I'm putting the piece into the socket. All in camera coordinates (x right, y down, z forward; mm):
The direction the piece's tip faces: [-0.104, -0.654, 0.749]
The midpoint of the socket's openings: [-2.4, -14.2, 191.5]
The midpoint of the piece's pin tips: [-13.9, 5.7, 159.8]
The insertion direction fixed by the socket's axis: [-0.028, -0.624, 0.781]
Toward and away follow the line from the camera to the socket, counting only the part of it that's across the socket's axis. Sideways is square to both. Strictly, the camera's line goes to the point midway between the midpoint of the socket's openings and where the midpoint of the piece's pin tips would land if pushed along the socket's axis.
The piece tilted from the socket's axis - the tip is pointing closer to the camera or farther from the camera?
closer
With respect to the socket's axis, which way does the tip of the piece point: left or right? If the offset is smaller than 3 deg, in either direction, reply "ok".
left
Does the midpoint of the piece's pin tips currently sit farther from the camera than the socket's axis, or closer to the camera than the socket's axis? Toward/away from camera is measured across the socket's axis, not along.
closer
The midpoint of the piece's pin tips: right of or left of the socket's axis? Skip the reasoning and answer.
left
